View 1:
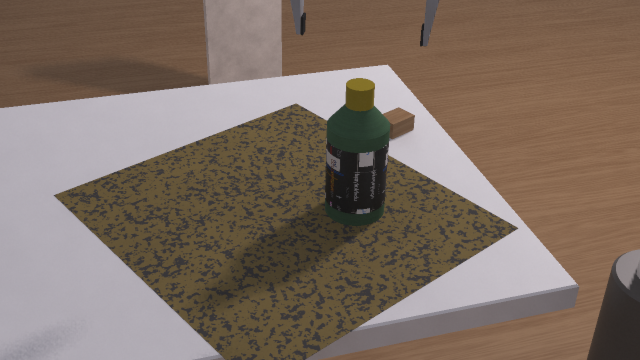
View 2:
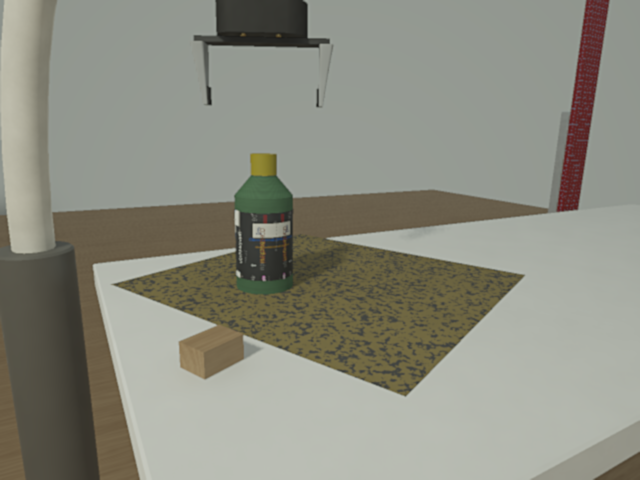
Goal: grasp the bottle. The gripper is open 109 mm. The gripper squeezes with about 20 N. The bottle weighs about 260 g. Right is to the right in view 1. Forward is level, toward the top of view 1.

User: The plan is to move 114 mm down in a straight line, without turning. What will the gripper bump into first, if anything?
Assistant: The bottle
